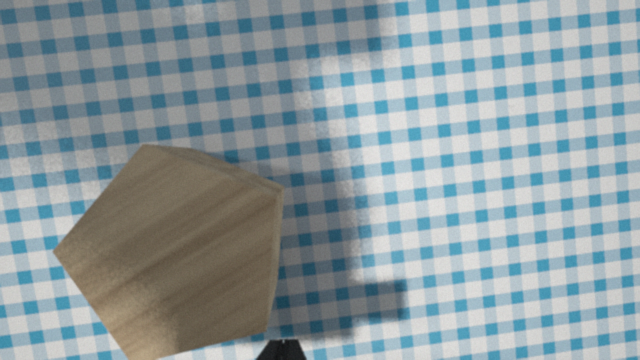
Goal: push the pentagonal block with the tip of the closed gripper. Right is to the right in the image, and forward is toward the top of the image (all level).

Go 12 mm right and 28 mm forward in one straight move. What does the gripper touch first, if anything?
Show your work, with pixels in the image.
Path of the gripper's tip: (283, 342) to (309, 282)
Height above the table: 5 mm to 5 mm
After 14 mm, a finger hits the pentagonal block at (246, 336).
Answer: The pentagonal block
